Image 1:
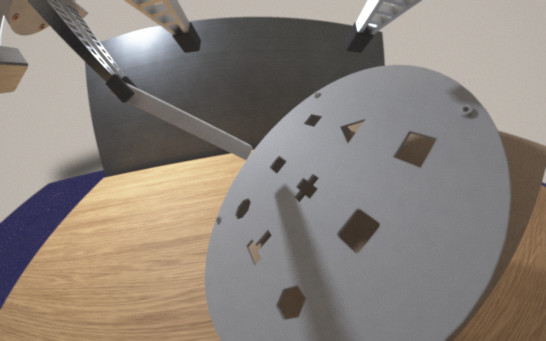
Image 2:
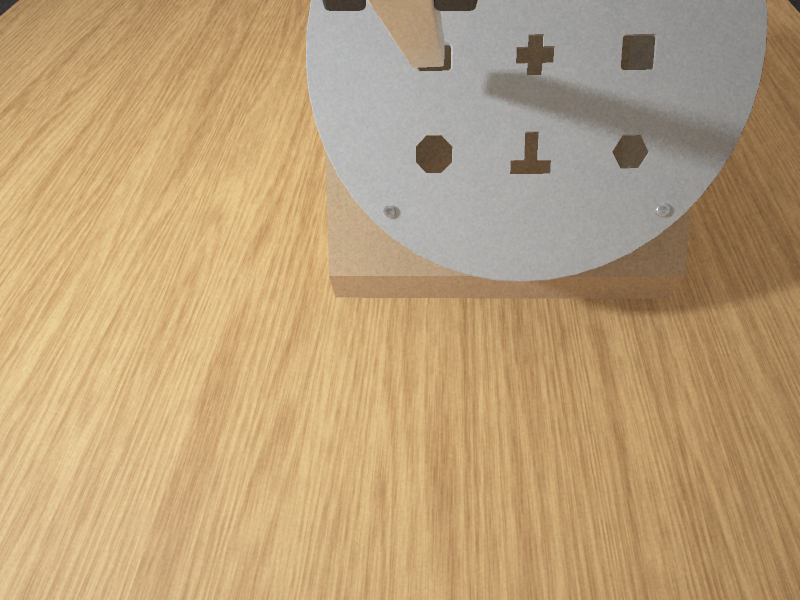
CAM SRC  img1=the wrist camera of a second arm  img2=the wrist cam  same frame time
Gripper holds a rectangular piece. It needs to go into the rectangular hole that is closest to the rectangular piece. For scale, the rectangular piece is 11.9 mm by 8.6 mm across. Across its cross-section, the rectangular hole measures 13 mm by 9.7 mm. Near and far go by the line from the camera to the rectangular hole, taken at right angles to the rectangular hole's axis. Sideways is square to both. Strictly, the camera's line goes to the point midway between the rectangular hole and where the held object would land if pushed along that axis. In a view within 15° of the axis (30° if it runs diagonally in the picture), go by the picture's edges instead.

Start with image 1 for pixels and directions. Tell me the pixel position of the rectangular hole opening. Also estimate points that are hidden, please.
(277, 164)
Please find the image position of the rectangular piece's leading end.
(248, 152)
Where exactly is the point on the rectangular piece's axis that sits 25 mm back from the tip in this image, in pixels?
(211, 134)
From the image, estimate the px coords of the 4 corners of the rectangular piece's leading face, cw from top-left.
(249, 145), (252, 148), (246, 160), (243, 155)
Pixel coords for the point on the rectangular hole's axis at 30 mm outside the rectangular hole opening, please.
(241, 136)
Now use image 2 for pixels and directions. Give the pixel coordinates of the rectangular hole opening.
(434, 57)
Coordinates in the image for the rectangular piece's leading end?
(427, 53)
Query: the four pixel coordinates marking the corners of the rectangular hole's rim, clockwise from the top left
(418, 44), (451, 43), (451, 70), (418, 70)
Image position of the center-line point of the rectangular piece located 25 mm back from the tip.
(422, 40)
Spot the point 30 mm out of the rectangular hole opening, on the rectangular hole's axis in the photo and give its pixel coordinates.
(436, 25)
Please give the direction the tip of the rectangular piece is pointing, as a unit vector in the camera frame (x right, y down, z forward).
[0.12, -0.34, 0.93]
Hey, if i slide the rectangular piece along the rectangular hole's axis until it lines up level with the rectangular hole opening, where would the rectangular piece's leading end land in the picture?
(427, 71)
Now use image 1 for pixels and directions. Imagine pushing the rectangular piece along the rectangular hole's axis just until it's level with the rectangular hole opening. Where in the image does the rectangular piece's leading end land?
(271, 169)
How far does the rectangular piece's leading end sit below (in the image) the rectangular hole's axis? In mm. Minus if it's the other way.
+5.2
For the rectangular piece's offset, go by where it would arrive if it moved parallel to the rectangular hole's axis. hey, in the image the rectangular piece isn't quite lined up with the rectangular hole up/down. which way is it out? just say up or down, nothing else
down
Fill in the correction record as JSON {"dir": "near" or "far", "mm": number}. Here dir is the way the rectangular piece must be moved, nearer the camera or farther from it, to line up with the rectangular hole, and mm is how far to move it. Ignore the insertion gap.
{"dir": "near", "mm": 3.0}
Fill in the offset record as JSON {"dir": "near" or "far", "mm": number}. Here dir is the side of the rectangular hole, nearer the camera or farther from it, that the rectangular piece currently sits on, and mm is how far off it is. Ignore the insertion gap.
{"dir": "far", "mm": 3.0}
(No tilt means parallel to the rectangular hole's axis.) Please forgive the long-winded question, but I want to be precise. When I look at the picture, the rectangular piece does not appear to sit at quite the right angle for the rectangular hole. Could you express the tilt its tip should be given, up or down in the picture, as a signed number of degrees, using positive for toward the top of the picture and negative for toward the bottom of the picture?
-10°
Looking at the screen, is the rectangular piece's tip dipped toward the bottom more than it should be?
No
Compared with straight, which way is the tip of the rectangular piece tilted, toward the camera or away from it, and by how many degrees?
Toward the camera, 4°
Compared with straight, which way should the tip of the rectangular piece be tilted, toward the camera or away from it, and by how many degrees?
Away from the camera, 4°
